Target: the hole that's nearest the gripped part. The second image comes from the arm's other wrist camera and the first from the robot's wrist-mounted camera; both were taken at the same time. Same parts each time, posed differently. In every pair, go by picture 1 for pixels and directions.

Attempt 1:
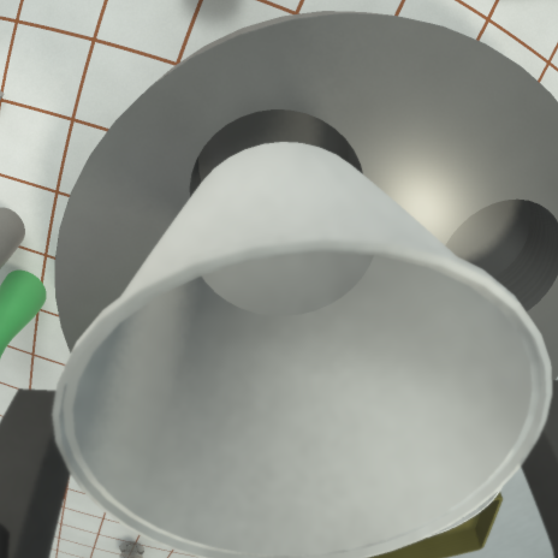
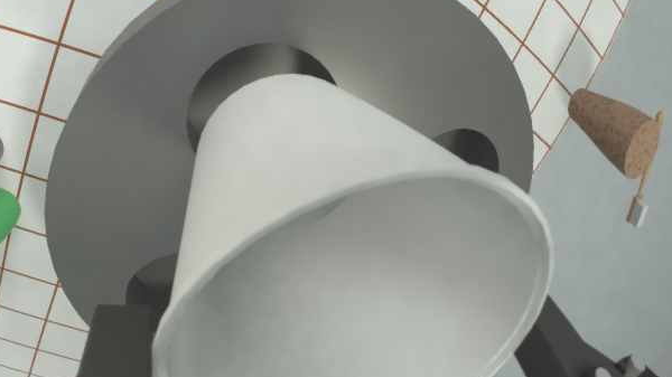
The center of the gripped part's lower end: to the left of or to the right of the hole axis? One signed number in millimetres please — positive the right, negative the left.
+0.2

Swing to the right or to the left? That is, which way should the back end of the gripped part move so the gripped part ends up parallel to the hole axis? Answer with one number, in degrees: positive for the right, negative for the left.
0

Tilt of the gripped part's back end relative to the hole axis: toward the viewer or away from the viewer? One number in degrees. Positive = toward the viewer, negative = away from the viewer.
0

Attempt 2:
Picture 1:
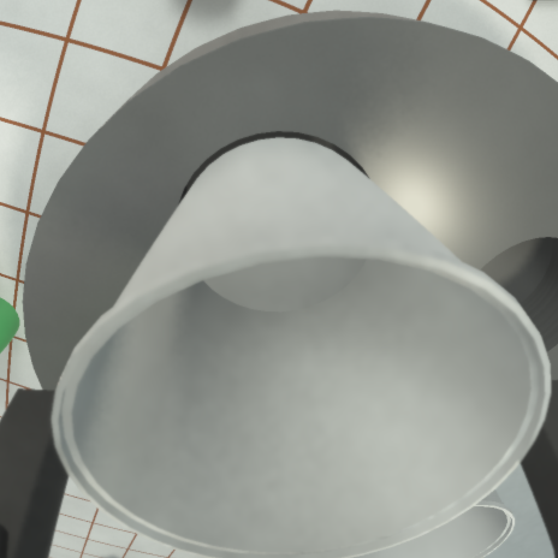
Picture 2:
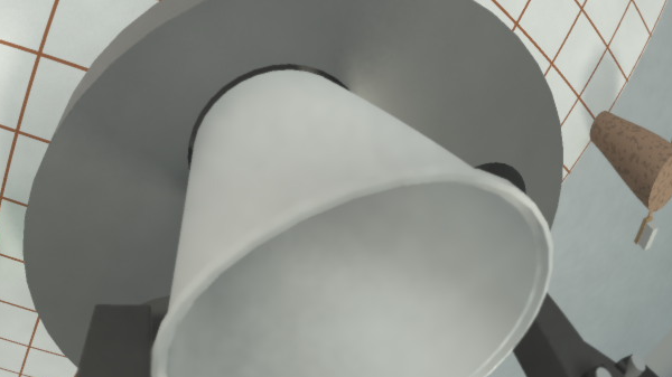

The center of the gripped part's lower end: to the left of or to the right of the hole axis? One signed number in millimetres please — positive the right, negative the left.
0.0

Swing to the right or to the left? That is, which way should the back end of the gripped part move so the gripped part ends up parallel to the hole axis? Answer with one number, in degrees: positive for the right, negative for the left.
0

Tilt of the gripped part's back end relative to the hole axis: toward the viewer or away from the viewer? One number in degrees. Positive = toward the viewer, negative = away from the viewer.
0
